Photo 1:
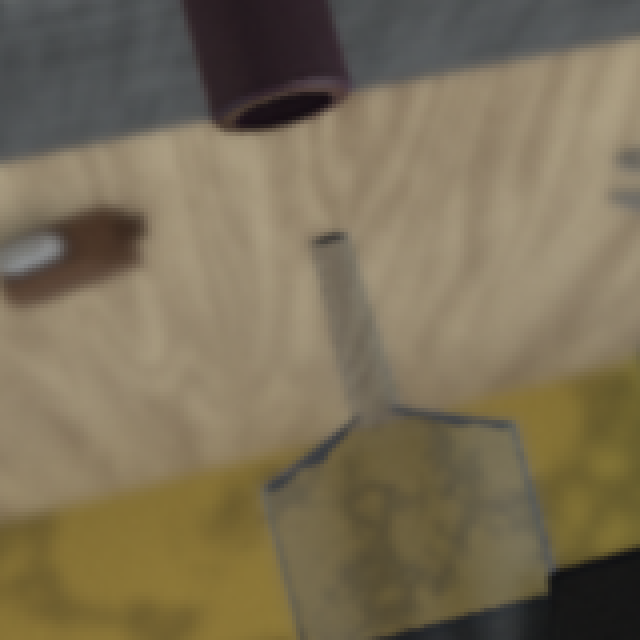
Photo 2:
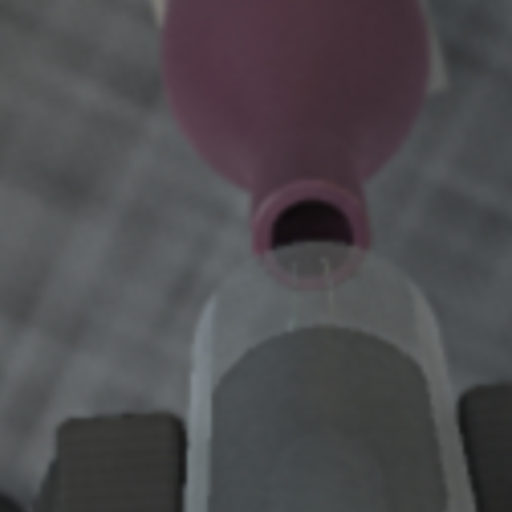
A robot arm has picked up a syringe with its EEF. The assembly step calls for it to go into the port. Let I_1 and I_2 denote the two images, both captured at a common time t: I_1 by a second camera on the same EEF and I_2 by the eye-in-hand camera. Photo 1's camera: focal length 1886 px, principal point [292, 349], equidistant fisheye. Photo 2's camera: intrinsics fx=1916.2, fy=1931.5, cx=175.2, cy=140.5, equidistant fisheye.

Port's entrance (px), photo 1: [284, 110]
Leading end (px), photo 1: [329, 237]
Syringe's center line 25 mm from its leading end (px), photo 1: [425, 597]
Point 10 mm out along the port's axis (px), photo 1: [321, 250]
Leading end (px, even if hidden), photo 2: [310, 268]
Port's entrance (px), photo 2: [311, 238]
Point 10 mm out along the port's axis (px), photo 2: [315, 288]
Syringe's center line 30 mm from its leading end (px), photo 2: [324, 459]
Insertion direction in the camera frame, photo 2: [0.03, -0.34, 0.94]
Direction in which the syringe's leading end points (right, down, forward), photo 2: [0.03, -0.35, 0.94]
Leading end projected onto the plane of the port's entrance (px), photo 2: [306, 223]
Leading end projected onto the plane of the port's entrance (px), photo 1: [295, 112]
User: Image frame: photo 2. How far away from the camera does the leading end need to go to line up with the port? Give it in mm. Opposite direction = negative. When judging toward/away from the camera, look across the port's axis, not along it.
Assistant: 1.4
